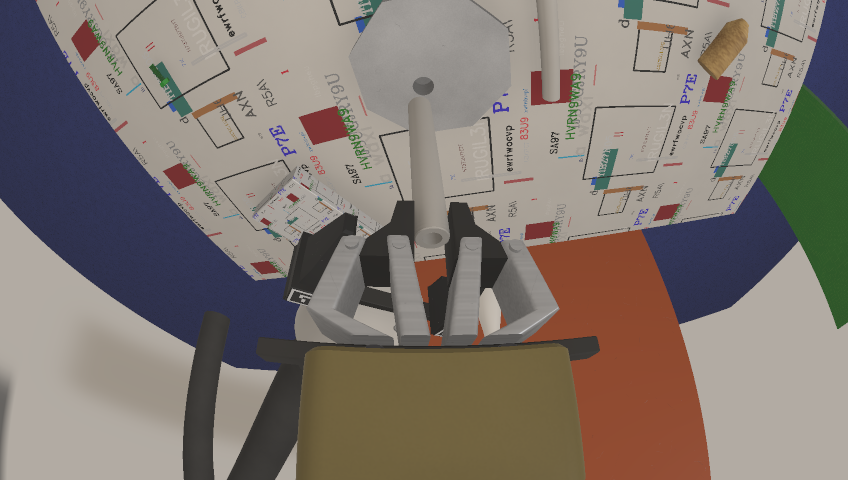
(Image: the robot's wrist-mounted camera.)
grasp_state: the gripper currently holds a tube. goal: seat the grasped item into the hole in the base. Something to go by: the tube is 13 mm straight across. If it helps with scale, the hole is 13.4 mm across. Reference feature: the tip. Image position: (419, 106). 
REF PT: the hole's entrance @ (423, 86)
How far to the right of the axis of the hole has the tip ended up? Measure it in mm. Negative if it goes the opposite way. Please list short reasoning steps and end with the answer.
Tip at (419, 106), hole at (423, 86)
Gap along the axis ≈ 24.6 mm
Pushed straight in, it lands at (418, 87)
Its miss has a component of 4.4 px left
Scale that way ≈ 1.6 px/mm
Offset = 4.4 / 1.6 = 2.8 mm
So: -2.8
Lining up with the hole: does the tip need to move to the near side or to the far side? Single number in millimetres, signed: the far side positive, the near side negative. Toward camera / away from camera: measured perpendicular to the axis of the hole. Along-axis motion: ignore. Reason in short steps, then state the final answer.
Tip at (419, 106), hole at (423, 86)
Gap along the axis ≈ 24.6 mm
Pushed straight in, it lands at (418, 87)
Its miss has a component of 1.6 px to the far side
Scale that way ≈ 1.38 px/mm
Offset = 1.6 / 1.38 = 1.2 mm
So: -1.2
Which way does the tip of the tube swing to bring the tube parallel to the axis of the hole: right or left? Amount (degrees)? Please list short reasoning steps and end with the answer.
Tip at (419, 106)
50 mm back along its center line: (424, 161)
If it were straight, that would be at (420, 160)
The difference has a component of 4.1 px right
At about 2.23 px/mm, that's 4.1 / 2.23 = 1.8 mm
Its rear end leans asin(1.8 / 50) = 2° that way, so its tip points left
So: right, 2°
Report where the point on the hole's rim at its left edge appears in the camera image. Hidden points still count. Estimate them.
(412, 86)
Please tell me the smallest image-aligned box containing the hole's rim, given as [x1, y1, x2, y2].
[412, 76, 433, 95]
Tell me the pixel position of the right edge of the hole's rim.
(434, 85)
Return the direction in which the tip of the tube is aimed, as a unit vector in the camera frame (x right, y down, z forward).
[-0.06, -0.80, 0.59]
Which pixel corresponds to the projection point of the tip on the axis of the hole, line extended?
(424, 104)
